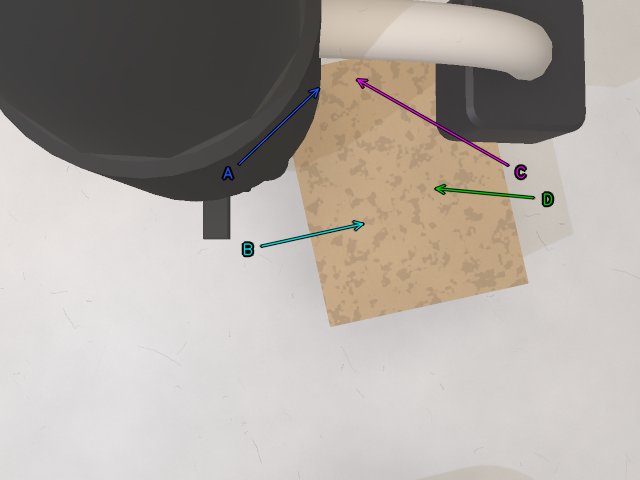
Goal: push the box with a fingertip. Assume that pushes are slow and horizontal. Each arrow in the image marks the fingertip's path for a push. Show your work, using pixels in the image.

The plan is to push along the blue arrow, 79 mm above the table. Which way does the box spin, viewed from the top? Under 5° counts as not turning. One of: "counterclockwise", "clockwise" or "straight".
Center of mass: (391, 188)
Path: (239, 164) to (318, 88)
Looking along the push, its line passes 47 mm left of the center of mass.
Pushing on the left turns it clockwise.
Answer: clockwise
